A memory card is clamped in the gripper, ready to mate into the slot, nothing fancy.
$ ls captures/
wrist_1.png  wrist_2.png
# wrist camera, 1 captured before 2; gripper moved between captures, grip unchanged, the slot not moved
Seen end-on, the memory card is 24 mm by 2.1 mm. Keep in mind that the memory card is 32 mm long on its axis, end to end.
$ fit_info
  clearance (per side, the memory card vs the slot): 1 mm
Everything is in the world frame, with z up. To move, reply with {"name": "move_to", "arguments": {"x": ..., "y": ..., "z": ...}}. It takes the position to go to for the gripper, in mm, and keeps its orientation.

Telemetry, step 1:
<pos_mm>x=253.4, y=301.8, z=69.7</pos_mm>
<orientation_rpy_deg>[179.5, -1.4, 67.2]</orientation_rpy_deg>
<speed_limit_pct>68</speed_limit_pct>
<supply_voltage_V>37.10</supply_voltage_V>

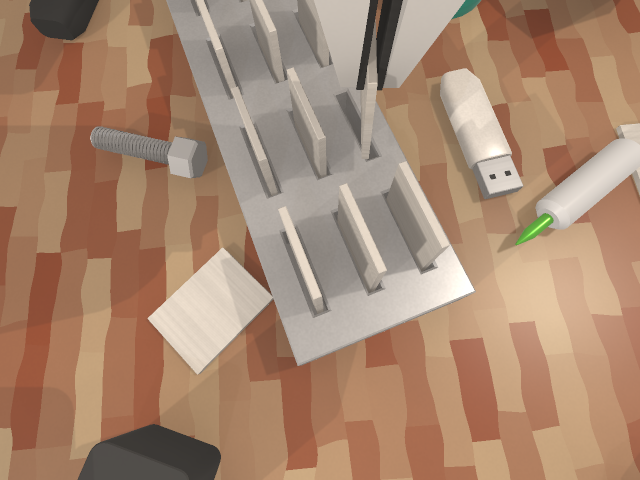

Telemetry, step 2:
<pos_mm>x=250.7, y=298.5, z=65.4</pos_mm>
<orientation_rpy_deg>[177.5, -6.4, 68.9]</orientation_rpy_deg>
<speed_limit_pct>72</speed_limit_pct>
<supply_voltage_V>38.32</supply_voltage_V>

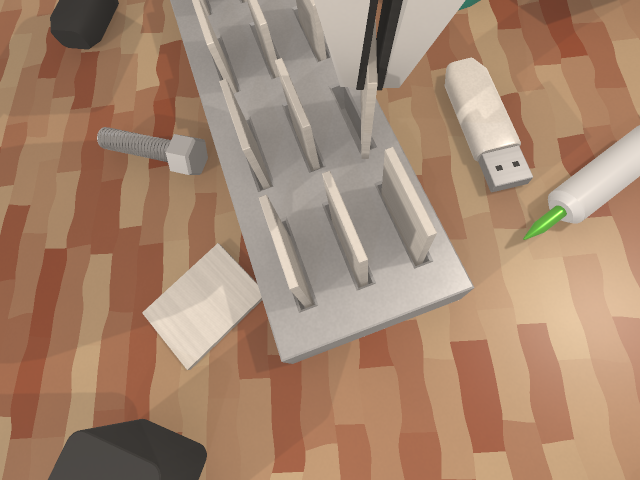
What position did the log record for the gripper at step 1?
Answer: x=253.4, y=301.8, z=69.7
